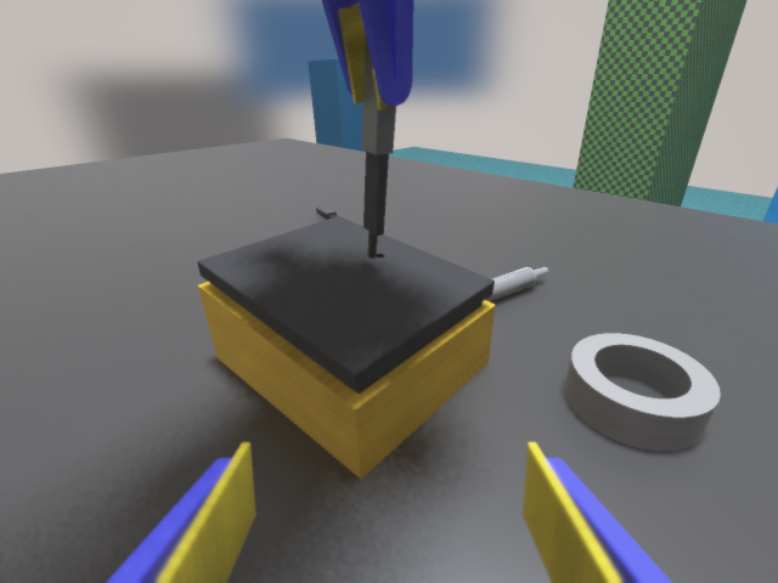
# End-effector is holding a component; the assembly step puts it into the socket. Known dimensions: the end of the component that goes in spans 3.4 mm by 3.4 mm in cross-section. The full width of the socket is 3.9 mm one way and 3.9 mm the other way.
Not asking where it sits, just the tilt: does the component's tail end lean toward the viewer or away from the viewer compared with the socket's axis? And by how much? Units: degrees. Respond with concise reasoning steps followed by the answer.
If it were straight, the component would be seen about 63° from end-on
It's seen about 62° from end-on
Its tail end leans 63 - 62 = 1° toward the viewer, so its tip points away from the viewer
=> Toward, 1°
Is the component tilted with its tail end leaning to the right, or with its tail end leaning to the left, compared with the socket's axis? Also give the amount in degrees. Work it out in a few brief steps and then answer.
Tip at (372, 256)
50 mm back along its center line: (378, 128)
If it were straight, that would be at (374, 127)
The difference has a component of 4.0 px to the right
At about 2.89 px/mm, that's 4.0 / 2.89 = 1.4 mm
Its tail end leans asin(1.4 / 50) = 2° that way, so its tip points to the left
=> Right, 2°
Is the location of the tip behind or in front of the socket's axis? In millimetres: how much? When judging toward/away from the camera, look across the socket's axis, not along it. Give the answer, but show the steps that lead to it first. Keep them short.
Tip at (372, 256), socket at (380, 255)
Gap along the axis ≈ 3.9 mm
Pushed straight in, it lands at (371, 264)
Its miss has a component of 9.4 px toward the viewer
Scale that way ≈ 1.07 px/mm
Offset = 9.4 / 1.07 = 8.8 mm
=> In front, 8.8 mm
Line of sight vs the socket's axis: 64°
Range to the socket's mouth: 17.8 cm
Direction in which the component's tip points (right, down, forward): [-0.07, 0.84, 0.55]
